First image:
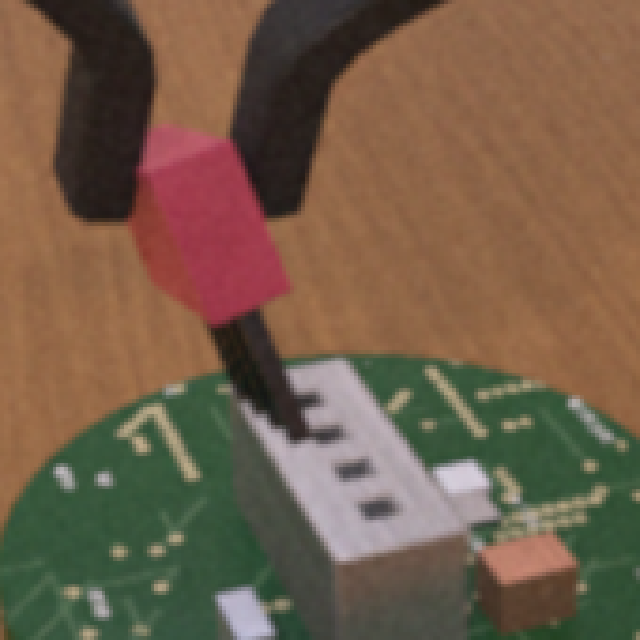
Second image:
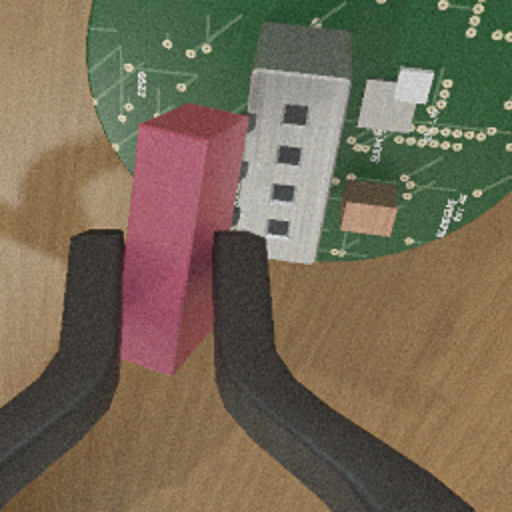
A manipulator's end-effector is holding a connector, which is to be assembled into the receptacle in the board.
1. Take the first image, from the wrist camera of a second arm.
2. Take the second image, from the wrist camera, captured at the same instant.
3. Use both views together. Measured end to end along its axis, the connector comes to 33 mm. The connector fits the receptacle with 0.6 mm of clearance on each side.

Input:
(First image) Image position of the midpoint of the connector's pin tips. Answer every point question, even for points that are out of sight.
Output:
(273, 417)
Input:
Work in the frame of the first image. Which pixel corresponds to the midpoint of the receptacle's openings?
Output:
(341, 449)
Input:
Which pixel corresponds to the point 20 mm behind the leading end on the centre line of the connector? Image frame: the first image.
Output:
(203, 254)
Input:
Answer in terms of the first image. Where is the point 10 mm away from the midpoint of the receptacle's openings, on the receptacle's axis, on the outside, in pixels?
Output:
(339, 374)
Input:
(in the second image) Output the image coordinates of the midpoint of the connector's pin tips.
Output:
(237, 190)
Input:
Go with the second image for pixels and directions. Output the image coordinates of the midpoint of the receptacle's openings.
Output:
(286, 176)
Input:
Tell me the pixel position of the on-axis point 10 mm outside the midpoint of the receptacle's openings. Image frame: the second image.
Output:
(282, 213)
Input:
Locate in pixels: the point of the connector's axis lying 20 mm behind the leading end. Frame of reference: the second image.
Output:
(192, 227)
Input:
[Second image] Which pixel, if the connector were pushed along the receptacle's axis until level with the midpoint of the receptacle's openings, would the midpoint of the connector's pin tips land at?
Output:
(240, 169)
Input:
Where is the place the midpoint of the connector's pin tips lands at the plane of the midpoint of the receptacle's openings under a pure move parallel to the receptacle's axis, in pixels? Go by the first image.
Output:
(275, 462)
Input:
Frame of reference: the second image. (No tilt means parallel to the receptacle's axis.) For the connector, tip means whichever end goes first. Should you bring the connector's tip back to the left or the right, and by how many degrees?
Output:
The left, 15°
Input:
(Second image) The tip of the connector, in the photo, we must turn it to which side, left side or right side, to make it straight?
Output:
left
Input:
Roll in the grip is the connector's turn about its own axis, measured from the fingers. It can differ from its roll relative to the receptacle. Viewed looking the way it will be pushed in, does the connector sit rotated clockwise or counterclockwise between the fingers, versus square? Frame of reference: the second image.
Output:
clockwise
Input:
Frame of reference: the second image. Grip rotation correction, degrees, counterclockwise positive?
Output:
+7°
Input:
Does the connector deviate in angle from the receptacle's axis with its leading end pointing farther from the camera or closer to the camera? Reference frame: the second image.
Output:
farther
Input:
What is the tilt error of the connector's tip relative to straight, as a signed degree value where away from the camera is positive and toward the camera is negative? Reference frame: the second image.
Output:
+20°
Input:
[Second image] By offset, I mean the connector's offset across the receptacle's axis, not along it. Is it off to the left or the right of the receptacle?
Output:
left
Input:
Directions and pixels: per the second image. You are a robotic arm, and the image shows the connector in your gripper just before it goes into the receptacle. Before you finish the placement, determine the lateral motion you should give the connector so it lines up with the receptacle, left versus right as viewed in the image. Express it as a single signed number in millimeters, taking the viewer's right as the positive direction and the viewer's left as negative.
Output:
+7.8 mm
